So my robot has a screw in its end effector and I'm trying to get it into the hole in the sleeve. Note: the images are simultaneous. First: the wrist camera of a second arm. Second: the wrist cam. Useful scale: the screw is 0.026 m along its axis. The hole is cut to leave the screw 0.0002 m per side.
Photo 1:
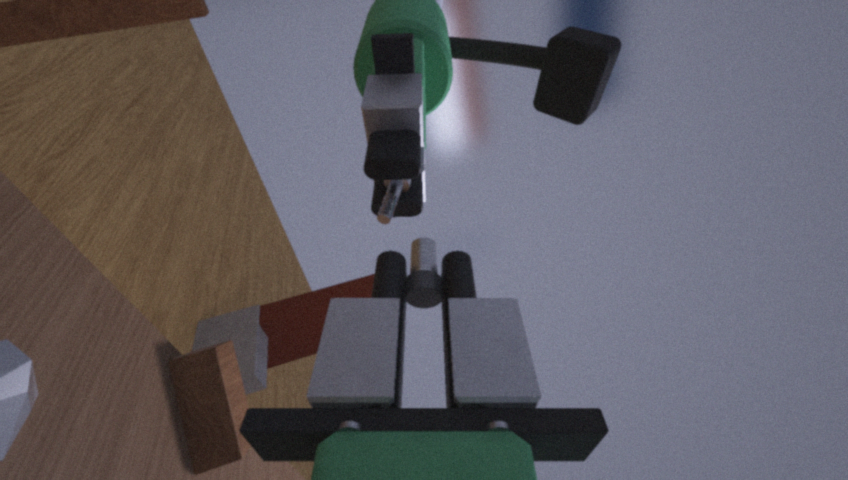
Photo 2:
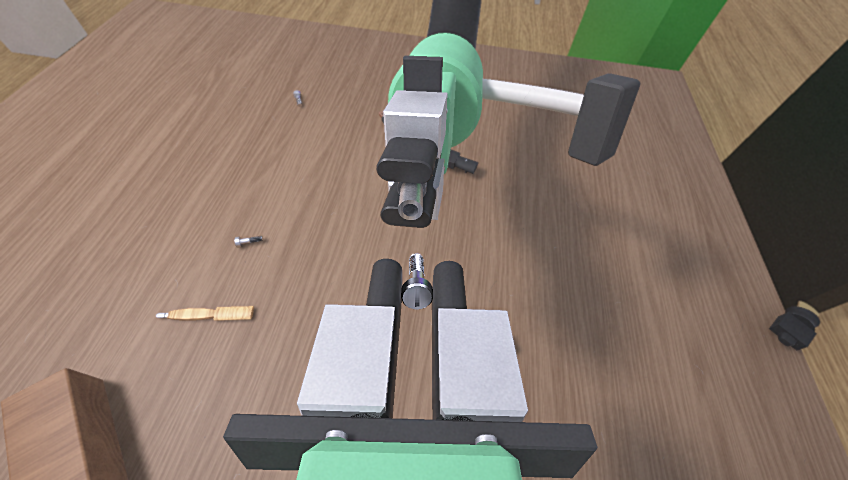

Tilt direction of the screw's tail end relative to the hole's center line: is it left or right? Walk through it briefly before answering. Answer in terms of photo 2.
Tip at (416, 259)
20 mm back along its center line: (417, 287)
If it were straight, that would be at (414, 295)
The difference has a component of 1.8 px right
At about 2.71 px/mm, that's 1.8 / 2.71 = 0.7 mm
Its tail end leans asin(0.7 / 20) = 2° that way, so its tip points left
Answer: Right

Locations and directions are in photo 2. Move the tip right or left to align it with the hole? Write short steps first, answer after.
Tip at (416, 259), hole at (410, 210)
Gap along the axis ≈ 11.9 mm
Pushed straight in, it lands at (417, 241)
Its miss has a component of 8.3 px right
Scale that way ≈ 2.35 px/mm
Offset = 8.3 / 2.35 = 3.5 mm
Answer: Left

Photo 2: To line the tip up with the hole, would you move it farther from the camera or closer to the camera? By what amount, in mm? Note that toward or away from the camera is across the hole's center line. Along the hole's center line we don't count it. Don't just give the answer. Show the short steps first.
Photo 2: tip at (416, 259), hole at (410, 210)
Photo 1: tip at (383, 219), hole at (423, 246)
Let g be the gap along the axis, d the offset away from photo 2's camera, and s the offset to the right in photo 2
s ≈ 3.5 mm
In photo 2 it looks 20.0 mm out along the axis: 0.57 g + 0.82 d - 0.02 s = 20.0
In photo 1 it looks 10.7 mm out along the axis: 0.75 g - 0.04 d + 0.66 s = 10.7
Solving: g = 12.0 mm, d = 16.1 mm
Answer: 16.1 mm closer

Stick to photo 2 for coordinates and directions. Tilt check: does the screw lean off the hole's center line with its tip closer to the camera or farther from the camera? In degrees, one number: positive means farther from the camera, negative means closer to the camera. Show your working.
Tip at (416, 259)
20 mm back along its center line: (417, 287)
If it were straight, that would be at (414, 295)
The difference has a component of 7.3 px closer to the camera
At about 1.86 px/mm, that's 7.3 / 1.86 = 3.9 mm
Its tail end leans asin(3.9 / 20) = 11° that way, so its tip points farther from the camera
Answer: 11
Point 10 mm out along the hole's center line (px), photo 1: (423, 227)
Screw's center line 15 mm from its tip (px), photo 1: (392, 194)
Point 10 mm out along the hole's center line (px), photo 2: (409, 224)
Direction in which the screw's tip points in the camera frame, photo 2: [-0.03, -0.47, 0.88]
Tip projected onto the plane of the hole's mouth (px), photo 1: (381, 241)
